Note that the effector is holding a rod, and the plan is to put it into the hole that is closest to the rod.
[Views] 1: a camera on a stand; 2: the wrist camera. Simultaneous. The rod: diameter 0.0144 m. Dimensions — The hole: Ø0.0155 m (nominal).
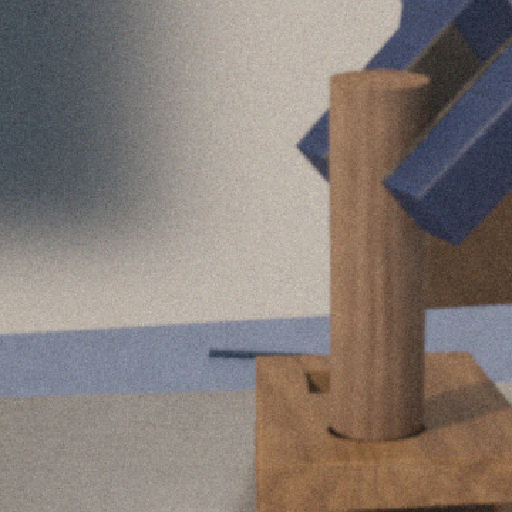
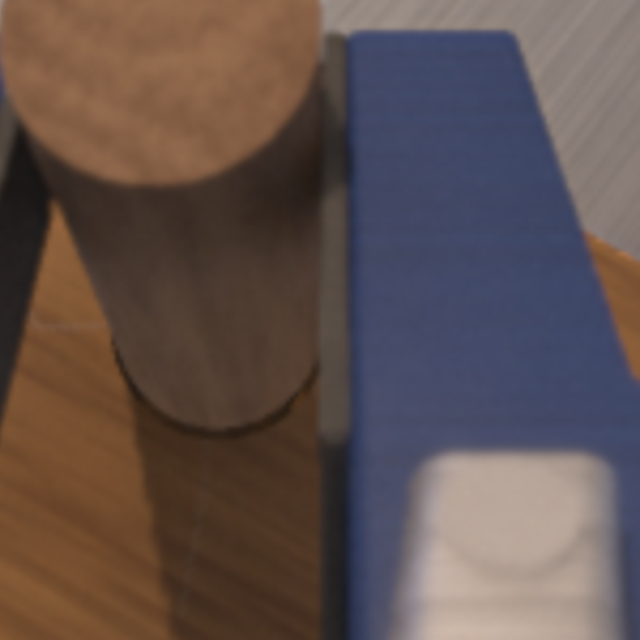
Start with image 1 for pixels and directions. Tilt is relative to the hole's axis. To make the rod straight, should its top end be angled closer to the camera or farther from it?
It should be angled farther from the camera.
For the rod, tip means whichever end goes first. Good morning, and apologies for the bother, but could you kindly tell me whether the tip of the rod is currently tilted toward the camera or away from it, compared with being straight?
Away
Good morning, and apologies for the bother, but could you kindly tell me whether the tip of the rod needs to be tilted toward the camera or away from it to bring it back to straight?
Toward
